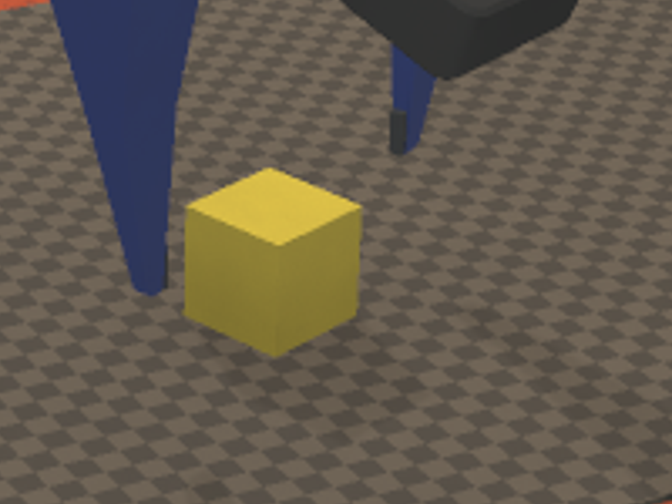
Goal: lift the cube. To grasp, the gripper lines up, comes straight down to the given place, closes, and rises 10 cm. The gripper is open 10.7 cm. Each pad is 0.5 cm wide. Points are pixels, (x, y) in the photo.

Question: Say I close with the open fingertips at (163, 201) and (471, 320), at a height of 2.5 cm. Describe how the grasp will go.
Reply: It's held firmly, and lifts cleanly.
